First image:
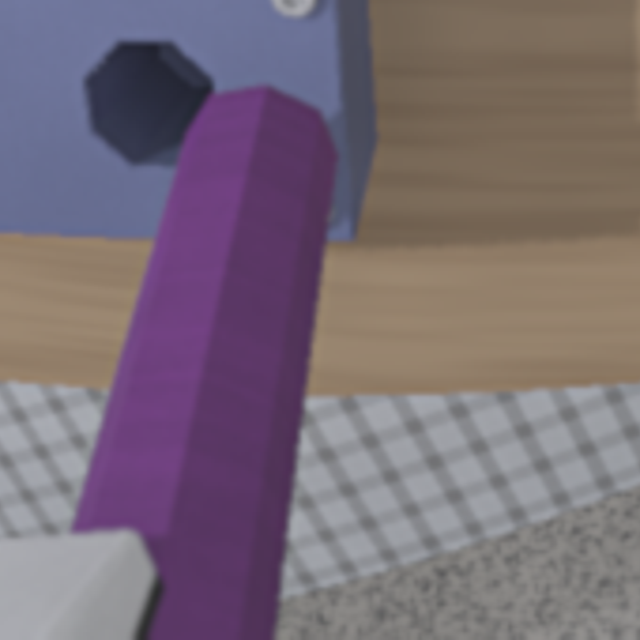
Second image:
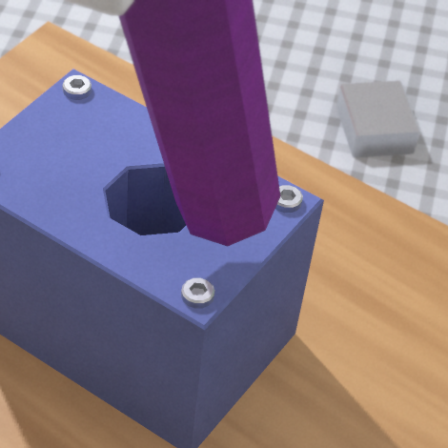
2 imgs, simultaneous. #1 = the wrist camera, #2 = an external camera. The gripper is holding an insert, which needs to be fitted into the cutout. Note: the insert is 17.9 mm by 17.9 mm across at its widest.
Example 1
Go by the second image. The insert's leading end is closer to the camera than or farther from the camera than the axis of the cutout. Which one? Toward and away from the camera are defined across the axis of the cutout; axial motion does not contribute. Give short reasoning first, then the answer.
The second image: tip at (228, 200), cutout at (153, 198)
The first image: tip at (263, 141), cutout at (150, 106)
Let g be the gap along the axis, d the offset away from the second image's camera, and s the offset to the right in the second image
s ≈ 14.3 mm
In the second image it looks 0.3 mm out along the axis: 0.7 g + 0.72 d - 0.03 s = 0.3
In the first image it looks 13.7 mm across the axis (right is positive): -0.96 d + 0.27 s = 13.7
Solving: g = 11.6 mm, d = -10.2 mm
So: Closer

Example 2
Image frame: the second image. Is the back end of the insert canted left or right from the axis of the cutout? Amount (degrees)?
Left, 10°

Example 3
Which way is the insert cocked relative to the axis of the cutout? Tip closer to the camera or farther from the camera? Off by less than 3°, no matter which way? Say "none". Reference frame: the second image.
Farther

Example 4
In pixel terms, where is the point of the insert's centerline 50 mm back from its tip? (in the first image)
(196, 450)

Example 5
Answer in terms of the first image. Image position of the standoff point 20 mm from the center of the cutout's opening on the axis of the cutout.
(111, 154)

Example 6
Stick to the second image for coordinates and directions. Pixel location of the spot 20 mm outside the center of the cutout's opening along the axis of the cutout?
(156, 122)

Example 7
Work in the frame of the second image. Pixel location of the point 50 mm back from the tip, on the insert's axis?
(191, 36)

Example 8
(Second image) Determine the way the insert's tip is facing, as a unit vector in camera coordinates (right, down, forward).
[0.18, 0.37, 0.91]

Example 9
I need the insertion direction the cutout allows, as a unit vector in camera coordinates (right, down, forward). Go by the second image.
[-0.02, 0.60, 0.80]

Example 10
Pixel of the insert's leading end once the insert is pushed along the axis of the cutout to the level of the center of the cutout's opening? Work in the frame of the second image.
(223, 242)

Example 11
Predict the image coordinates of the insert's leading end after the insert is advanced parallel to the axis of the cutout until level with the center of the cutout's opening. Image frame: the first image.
(277, 113)
